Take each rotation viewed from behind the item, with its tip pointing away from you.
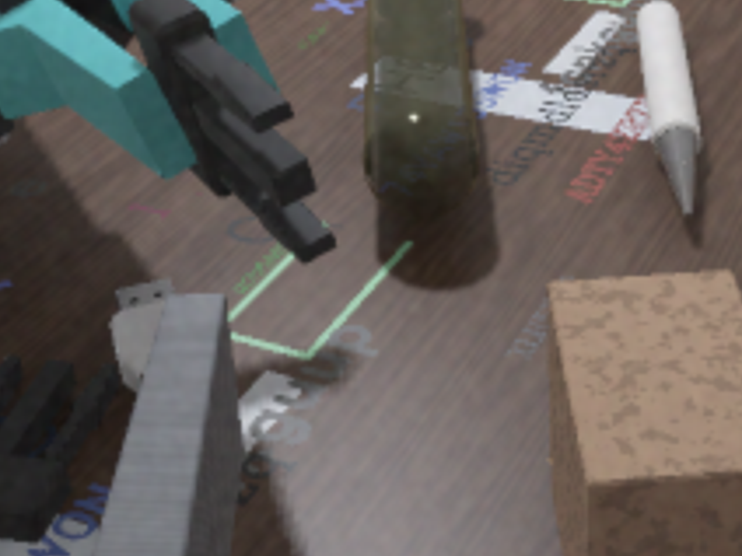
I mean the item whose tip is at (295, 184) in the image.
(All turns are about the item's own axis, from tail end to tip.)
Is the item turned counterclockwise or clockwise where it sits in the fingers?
Counterclockwise
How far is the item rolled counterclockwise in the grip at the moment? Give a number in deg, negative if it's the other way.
+6
